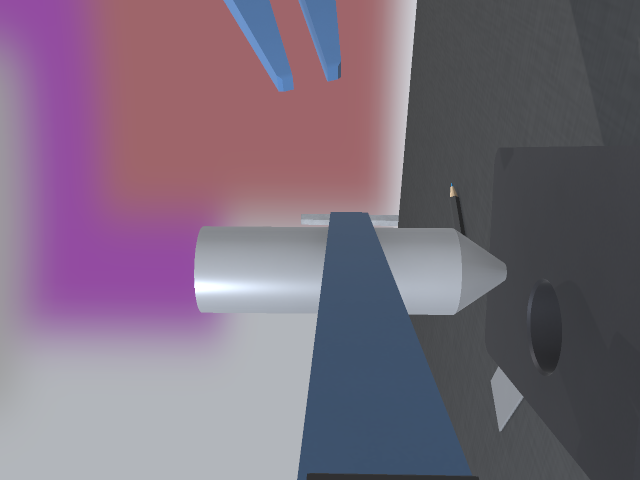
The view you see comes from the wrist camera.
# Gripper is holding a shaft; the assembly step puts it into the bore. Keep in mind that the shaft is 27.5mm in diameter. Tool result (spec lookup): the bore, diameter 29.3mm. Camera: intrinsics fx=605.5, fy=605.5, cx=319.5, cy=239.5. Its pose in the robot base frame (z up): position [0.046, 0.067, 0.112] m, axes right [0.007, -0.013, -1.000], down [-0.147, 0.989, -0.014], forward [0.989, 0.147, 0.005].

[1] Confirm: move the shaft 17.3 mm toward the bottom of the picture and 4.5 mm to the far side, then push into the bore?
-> Yes. It's already straight, so go ahead.

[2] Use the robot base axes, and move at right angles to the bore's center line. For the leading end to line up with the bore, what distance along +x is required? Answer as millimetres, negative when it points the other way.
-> 0.2

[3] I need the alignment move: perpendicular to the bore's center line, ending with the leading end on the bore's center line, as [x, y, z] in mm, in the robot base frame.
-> [0.2, 17.9, 0.0]

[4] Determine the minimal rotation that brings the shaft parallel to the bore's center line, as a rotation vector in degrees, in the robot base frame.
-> [0, 0, 0]

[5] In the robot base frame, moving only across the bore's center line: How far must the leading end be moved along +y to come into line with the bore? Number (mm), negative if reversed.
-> 17.9

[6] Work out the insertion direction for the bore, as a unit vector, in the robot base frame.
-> [0.00, 0.00, -1.00]
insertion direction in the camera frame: [1.00, 0.01, 0.00]

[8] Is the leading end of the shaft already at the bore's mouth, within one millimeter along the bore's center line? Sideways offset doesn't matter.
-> no
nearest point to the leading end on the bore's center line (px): (500, 326)
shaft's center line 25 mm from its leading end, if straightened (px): (425, 270)
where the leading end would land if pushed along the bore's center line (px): (547, 272)
